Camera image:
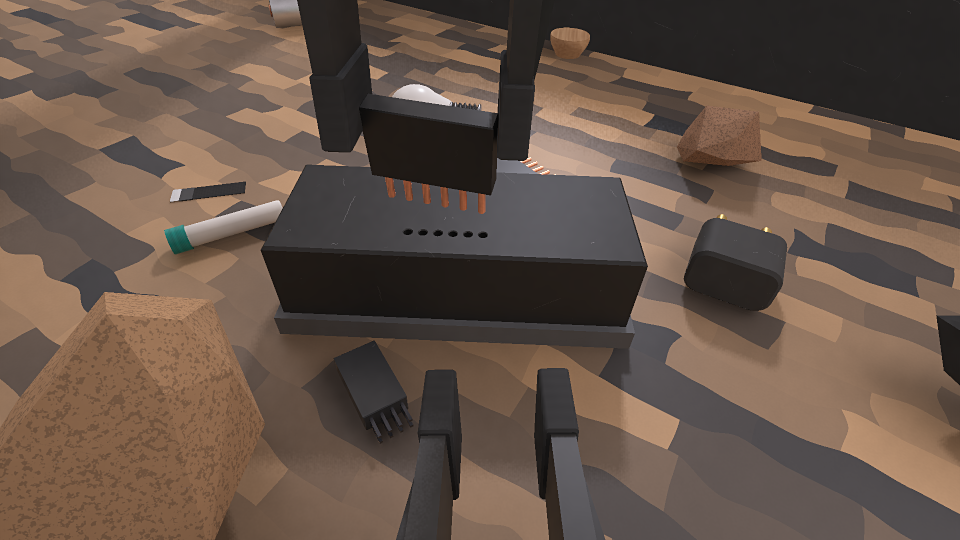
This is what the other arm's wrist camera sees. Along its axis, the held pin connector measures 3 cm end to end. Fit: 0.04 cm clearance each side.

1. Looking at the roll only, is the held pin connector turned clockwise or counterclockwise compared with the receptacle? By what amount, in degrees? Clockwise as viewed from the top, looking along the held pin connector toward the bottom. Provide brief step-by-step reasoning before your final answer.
Across its bottom, its midline runs from x=389, y=194 to x=484, y=211
Matched to the receptacle, that would run from x=387, y=201 to x=485, y=204
So it's rolled about 11° clockwise
Final answer: 11 deg clockwise

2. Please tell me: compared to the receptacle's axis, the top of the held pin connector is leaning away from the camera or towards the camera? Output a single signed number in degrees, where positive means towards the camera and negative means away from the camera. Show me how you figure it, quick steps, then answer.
If it were straight, the held pin connector would be seen about 54° from end-on
It's seen about 45° from end-on
Its top leans 54 - 45 = 9° towards the camera, so its bottom points away from the camera
Final answer: 9

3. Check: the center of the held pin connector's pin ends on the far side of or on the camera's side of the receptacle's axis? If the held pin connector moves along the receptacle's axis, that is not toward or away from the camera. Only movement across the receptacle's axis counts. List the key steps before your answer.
Bottom at x=436, y=203, receptacle at x=445, y=233
Gap along the axis ≈ 26.6 mm
Pushed straight in, it lands at x=439, y=272
Its miss has a component of 39.3 px towards the camera
Scale that way ≈ 2.07 px/mm
Offset = 39.3 / 2.07 = 19.0 mm
Final answer: camera's side

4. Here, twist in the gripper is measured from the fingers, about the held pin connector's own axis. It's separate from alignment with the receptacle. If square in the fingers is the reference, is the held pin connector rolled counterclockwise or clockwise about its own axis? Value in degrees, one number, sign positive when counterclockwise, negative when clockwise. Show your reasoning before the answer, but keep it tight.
Across its bottom, its midline runs from x=389, y=194 to x=484, y=211
Square in the fingers, that would run from x=387, y=201 to x=485, y=204
So it's rolled about 11° clockwise
Final answer: -11
